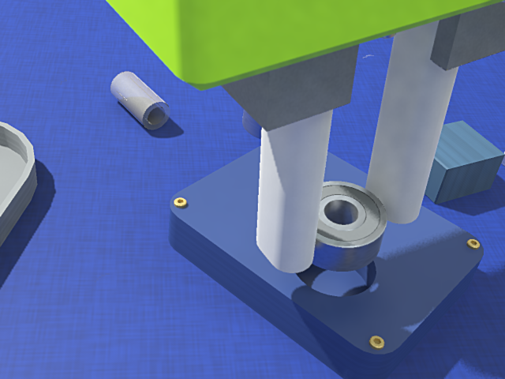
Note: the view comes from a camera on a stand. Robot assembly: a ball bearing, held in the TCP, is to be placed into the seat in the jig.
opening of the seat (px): (333, 263)
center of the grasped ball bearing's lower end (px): (336, 236)
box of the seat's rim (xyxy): [291, 234, 376, 296]
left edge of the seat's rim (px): (292, 252)
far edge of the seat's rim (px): (340, 236)
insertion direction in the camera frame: [-0.12, 0.77, 0.62]
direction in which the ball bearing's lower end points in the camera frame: [-0.05, 0.72, 0.70]
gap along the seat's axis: 14.2 mm
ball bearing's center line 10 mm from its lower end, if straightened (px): (342, 213)
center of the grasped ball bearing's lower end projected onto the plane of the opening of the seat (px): (328, 267)
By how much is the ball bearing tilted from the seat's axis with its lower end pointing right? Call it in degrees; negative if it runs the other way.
2
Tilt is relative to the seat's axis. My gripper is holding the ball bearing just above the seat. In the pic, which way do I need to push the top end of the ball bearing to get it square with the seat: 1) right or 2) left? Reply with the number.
1
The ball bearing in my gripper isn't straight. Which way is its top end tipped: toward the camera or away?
Toward the camera.
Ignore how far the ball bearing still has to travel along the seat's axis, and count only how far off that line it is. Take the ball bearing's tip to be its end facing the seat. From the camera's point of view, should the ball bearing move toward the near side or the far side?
Toward the far side.
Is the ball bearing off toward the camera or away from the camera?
toward the camera
